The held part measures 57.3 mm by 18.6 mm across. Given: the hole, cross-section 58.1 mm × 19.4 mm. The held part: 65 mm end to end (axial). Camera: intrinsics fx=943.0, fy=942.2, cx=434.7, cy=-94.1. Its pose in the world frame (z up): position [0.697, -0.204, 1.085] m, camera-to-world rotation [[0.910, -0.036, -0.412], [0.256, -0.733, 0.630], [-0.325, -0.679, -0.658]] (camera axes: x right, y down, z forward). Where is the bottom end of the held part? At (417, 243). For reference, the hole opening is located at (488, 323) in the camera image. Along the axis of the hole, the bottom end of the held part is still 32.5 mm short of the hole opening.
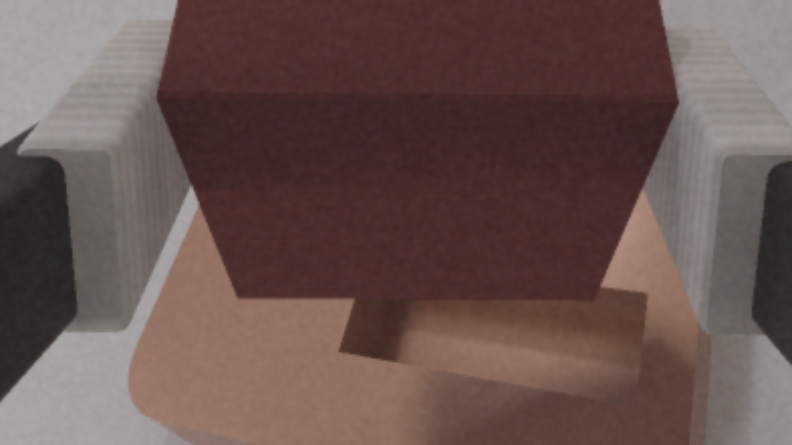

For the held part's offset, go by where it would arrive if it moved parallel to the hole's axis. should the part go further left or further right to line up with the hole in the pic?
further right
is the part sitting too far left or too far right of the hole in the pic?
too far left
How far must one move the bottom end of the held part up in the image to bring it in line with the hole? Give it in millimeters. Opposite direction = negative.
-1.1
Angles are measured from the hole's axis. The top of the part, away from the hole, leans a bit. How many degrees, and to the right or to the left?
20° to the right
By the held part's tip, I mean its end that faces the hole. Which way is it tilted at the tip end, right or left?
left
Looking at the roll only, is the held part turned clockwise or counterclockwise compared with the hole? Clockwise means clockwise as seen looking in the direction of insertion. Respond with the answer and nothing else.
counterclockwise
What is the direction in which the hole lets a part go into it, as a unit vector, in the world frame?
[0.00, 0.00, -1.00]
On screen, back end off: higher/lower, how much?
Lower, 5°
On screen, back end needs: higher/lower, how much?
Higher, 5°
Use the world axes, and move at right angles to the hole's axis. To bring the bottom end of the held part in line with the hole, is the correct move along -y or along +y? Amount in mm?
-y, 0.3 mm
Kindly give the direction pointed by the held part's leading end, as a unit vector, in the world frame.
[-0.35, -0.01, -0.94]
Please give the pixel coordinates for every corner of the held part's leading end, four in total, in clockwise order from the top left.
(255, 192), (579, 194), (590, 298), (241, 296)
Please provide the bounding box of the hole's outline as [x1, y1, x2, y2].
[338, 255, 648, 406]
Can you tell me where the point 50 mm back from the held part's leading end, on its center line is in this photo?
(418, 92)
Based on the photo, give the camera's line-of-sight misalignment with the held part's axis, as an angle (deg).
21°
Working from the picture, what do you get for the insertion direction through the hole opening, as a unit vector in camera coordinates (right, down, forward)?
[0.32, 0.68, 0.66]
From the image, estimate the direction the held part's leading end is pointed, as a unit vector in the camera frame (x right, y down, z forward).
[-0.02, 0.66, 0.75]
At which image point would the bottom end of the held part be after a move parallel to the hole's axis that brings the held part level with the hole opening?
(474, 319)
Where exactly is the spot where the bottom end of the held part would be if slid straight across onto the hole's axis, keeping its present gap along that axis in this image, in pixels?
(431, 247)
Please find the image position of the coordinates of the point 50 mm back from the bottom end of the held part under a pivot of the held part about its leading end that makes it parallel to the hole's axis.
(289, 76)
